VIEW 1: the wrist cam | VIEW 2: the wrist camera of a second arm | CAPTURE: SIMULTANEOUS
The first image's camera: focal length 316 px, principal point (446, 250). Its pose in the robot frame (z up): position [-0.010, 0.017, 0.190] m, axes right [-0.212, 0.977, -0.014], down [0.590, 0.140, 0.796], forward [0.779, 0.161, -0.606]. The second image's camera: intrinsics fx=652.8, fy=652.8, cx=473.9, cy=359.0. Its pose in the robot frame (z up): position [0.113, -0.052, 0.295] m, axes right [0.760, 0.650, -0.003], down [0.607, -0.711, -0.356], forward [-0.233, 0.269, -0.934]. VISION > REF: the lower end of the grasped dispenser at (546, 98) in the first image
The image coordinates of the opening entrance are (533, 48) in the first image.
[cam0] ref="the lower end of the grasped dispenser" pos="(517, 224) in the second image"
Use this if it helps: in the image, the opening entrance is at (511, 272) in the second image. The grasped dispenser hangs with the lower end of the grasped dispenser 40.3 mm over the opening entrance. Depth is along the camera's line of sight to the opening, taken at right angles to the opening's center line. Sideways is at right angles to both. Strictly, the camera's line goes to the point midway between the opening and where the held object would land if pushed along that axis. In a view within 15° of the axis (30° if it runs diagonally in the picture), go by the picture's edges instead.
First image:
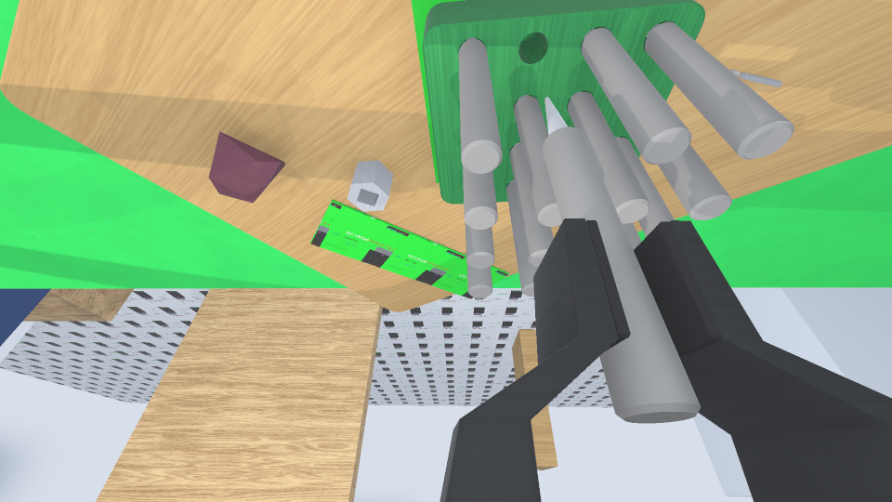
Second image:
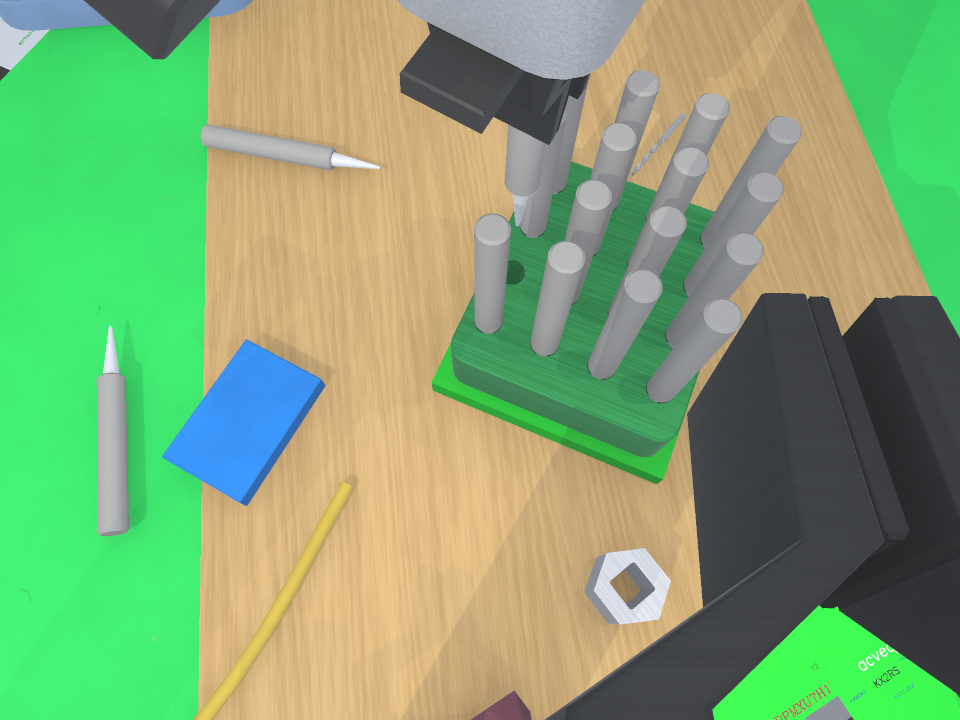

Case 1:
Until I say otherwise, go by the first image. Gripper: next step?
It's lined up and straight, so push it straight in.
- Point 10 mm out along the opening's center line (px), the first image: (537, 58)
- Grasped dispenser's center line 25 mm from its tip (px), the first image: (561, 141)
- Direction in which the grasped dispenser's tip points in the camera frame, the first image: [0.02, -0.80, 0.61]
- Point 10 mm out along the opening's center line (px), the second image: (512, 261)
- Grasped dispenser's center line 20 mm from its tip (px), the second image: (520, 193)
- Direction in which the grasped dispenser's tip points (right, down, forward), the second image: [0.00, 0.35, 0.94]
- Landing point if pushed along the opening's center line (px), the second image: (512, 275)
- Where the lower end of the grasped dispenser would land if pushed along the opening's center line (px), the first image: (529, 51)
